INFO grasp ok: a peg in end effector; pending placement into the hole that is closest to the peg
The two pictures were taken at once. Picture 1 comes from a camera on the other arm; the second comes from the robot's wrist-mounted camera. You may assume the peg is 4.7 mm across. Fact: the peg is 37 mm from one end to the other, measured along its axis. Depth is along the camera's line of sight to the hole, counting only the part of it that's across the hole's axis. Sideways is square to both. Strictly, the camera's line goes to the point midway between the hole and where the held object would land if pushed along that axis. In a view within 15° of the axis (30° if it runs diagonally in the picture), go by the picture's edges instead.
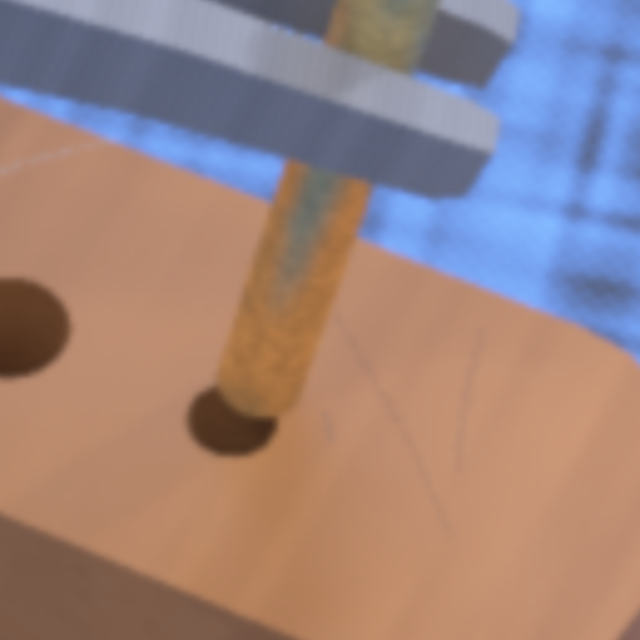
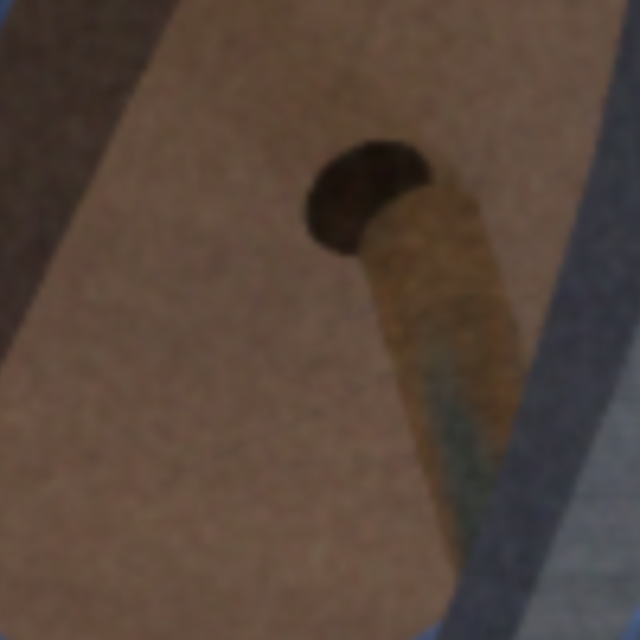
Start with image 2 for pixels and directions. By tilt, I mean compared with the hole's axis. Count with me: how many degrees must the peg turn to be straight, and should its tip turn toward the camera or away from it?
9 degrees, away from the camera.
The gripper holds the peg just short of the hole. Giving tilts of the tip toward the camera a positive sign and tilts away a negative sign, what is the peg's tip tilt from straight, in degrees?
+9°
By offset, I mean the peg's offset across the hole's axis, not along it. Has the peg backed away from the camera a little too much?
Yes
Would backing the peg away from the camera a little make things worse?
Yes
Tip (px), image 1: [258, 386]
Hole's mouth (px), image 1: [232, 420]
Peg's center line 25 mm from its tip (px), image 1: [363, 74]
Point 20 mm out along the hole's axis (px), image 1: [245, 178]
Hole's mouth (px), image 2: [368, 198]
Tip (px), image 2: [417, 227]
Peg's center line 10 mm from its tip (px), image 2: [474, 410]
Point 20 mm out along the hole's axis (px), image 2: [483, 508]
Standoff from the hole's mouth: 0 mm
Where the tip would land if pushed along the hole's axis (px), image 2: [415, 220]
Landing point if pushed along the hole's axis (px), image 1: [257, 391]
